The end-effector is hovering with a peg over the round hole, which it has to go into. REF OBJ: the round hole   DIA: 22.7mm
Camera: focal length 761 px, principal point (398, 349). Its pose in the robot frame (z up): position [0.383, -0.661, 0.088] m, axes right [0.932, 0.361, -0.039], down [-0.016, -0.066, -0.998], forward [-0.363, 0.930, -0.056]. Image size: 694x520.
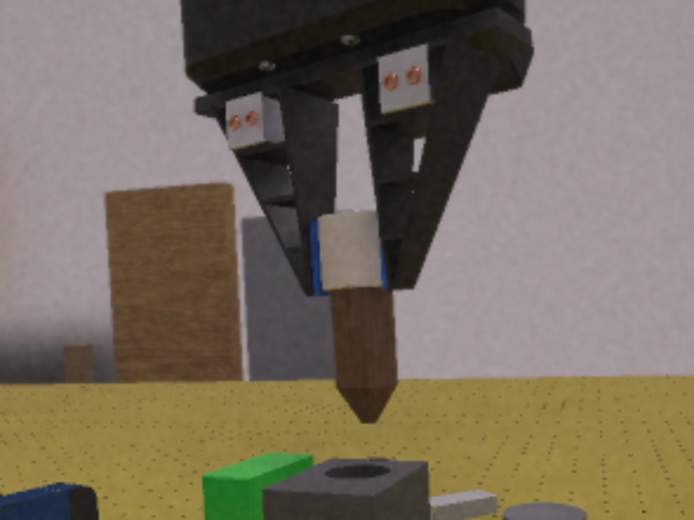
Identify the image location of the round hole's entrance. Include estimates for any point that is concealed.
(357, 471)
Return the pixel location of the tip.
(369, 422)
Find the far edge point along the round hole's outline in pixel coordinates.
(357, 465)
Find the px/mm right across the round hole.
2.9
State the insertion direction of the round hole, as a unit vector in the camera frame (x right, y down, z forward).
[0.04, 1.00, 0.06]
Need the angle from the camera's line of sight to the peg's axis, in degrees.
82
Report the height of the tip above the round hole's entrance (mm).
17
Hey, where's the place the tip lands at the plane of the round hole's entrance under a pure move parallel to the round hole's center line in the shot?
(371, 473)
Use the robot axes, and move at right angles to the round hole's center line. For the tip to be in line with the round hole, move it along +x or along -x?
-x
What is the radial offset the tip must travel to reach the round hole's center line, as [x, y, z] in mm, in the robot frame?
[-5.8, 1.4, 0.0]
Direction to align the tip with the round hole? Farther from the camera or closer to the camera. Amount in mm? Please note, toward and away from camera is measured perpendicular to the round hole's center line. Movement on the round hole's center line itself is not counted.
Can't tell exactly from this view: somewhere between 4 mm closer and 12 mm farther. I'd look again from closer, or from another side.
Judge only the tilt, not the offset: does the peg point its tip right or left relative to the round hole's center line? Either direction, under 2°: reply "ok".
ok
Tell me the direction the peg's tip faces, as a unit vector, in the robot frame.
[0.02, 0.00, -1.00]
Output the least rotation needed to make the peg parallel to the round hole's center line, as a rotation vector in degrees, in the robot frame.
[0, 1, 0]
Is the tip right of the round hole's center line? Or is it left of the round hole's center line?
right
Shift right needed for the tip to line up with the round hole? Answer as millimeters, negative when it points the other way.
-5
